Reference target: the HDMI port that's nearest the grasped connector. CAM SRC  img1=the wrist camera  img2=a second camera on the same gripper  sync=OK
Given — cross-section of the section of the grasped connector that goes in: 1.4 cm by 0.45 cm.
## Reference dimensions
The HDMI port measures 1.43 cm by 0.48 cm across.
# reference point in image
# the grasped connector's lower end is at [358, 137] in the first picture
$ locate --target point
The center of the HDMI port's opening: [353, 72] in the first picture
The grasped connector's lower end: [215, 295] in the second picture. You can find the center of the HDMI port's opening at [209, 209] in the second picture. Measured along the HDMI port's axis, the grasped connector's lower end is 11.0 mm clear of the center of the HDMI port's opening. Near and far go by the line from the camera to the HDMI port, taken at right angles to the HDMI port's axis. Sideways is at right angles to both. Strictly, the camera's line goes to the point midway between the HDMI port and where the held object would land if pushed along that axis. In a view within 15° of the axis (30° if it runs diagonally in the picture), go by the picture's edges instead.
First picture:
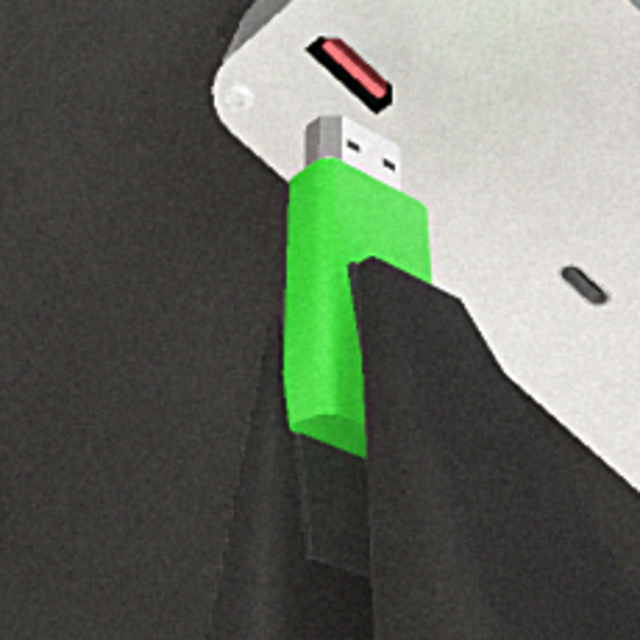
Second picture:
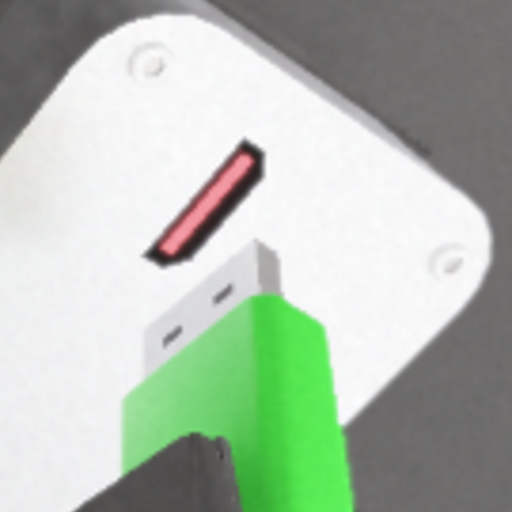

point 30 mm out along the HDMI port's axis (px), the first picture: [321, 199]
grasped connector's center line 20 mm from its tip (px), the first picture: [360, 267]
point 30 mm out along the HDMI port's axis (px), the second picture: [354, 389]
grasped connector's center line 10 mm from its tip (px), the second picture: [220, 375]
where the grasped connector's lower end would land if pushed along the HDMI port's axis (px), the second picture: [172, 236]
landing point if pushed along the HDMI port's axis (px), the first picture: [367, 95]
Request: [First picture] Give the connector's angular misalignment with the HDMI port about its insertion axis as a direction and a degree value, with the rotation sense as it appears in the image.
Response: anticlockwise 3 deg
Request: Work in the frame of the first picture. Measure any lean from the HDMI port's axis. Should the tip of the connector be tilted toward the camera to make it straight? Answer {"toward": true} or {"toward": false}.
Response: {"toward": false}
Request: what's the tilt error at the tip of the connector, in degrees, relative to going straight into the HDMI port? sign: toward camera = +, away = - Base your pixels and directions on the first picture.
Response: +17°
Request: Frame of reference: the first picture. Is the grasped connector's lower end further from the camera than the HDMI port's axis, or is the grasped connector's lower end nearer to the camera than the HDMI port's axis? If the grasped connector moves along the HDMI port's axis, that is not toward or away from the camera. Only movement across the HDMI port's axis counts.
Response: further
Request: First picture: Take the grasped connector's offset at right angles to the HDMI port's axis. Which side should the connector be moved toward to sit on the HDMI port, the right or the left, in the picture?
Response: left
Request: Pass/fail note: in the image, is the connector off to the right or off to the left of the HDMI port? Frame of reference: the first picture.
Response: Off to the right
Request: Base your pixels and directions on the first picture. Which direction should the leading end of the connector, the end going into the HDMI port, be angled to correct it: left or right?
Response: right
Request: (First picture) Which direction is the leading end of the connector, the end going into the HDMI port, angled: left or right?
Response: left
